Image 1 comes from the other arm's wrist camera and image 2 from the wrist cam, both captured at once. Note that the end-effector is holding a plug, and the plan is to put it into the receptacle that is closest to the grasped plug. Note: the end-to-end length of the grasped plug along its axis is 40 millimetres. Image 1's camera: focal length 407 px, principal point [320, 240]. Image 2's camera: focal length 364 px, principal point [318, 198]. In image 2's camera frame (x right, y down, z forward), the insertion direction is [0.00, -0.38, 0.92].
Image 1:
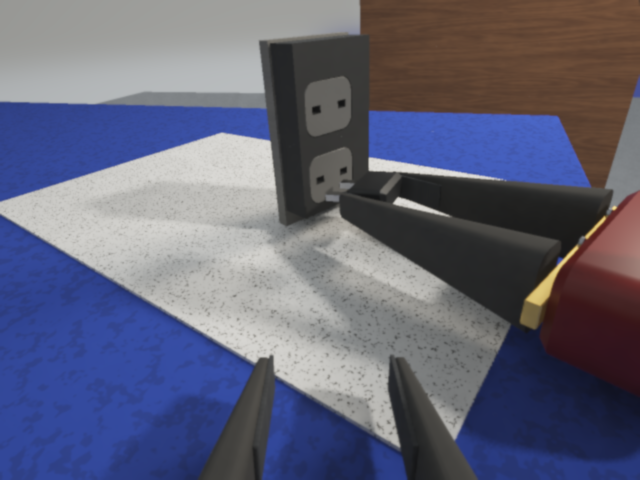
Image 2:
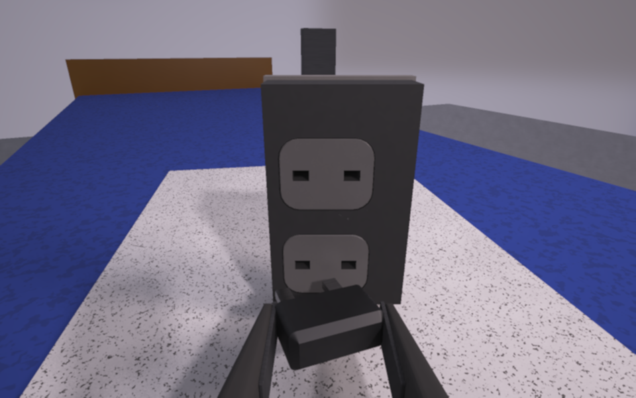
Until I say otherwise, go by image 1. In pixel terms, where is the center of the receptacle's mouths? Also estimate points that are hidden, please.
[332, 175]

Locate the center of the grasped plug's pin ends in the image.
[334, 189]

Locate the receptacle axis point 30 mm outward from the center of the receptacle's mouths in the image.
[366, 185]

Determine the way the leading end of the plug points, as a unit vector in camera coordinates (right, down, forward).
[-0.89, -0.11, 0.44]

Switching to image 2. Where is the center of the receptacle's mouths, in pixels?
[325, 265]

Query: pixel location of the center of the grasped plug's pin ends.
[305, 287]

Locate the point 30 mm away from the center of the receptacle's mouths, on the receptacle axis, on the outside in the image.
[327, 306]

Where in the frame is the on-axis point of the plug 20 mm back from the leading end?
[321, 312]

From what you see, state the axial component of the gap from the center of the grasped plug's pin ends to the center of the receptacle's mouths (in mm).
11.1 mm

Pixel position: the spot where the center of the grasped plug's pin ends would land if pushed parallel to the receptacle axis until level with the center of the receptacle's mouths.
[306, 273]

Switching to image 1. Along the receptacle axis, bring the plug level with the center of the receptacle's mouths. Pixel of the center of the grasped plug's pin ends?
[322, 185]

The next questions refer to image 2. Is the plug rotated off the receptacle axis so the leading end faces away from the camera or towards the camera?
Away

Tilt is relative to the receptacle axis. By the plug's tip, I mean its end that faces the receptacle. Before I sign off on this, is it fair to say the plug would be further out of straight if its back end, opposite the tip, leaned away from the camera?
No

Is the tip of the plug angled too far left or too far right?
Too far left

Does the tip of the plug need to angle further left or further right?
Further right

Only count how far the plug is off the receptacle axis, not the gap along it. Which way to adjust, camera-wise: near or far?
Near.

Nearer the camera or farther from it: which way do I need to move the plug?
Nearer the camera.

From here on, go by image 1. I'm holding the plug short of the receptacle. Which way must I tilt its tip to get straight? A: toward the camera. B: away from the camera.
B

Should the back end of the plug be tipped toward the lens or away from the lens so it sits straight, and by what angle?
Toward the lens, 16°
